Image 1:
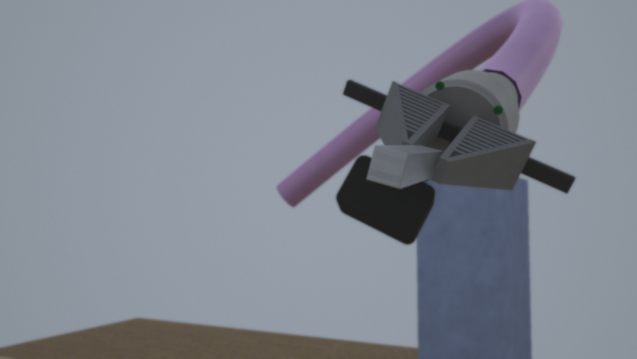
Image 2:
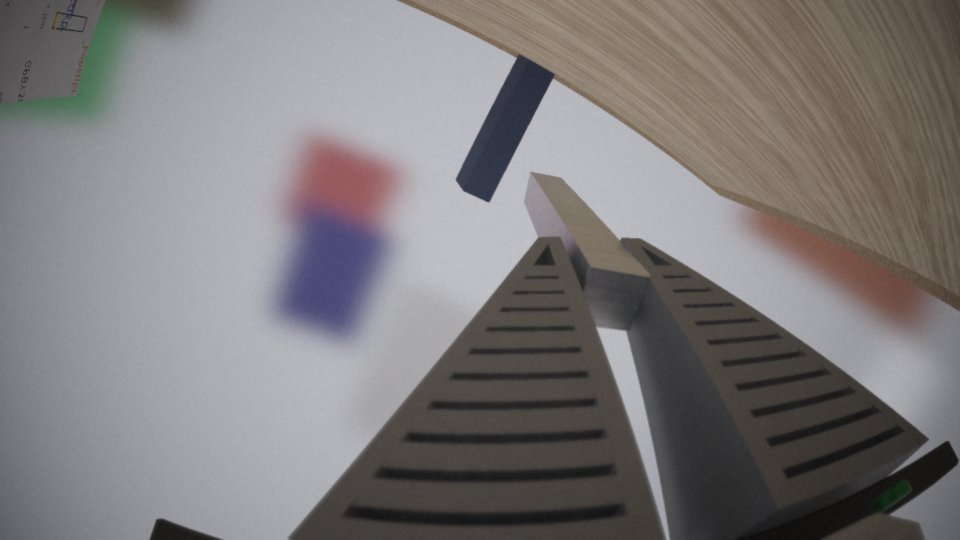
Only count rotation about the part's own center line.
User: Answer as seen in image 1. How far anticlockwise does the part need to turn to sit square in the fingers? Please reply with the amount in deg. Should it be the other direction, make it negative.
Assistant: -9.8
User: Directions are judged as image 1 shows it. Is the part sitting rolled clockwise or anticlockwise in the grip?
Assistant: anticlockwise
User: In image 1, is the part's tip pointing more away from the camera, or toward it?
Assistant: toward
